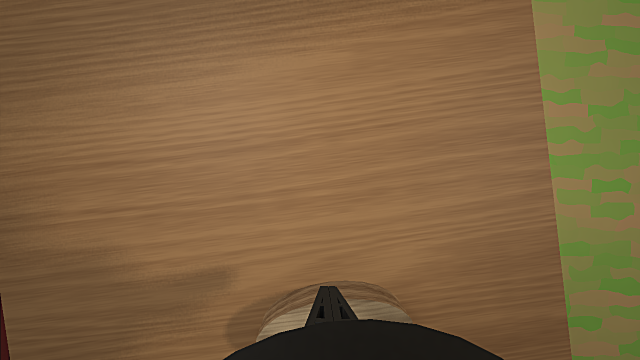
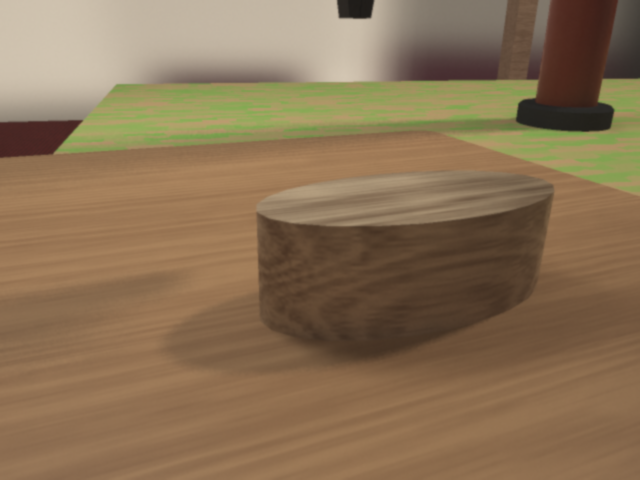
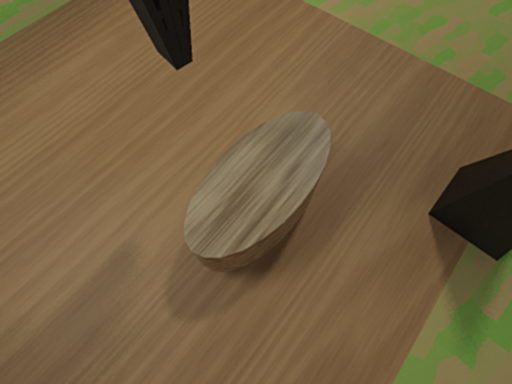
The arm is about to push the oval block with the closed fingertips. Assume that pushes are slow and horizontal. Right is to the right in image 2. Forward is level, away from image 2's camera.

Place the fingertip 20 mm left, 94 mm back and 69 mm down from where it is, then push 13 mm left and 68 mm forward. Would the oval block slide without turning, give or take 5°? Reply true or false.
false
